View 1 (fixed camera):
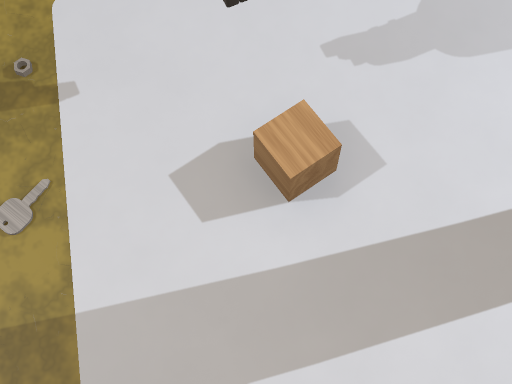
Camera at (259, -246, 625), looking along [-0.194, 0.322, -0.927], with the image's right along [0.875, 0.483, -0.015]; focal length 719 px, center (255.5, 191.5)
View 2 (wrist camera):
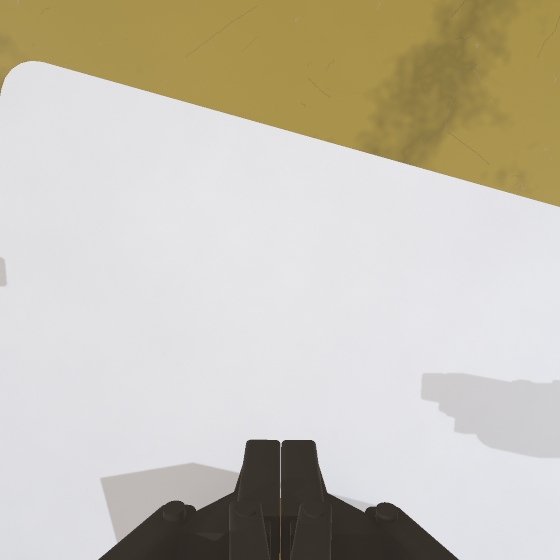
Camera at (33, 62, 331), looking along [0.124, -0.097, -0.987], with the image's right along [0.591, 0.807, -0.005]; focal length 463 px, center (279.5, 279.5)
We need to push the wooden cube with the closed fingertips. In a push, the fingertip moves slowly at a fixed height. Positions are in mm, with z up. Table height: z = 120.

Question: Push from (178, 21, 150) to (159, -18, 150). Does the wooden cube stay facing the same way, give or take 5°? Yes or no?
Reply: No
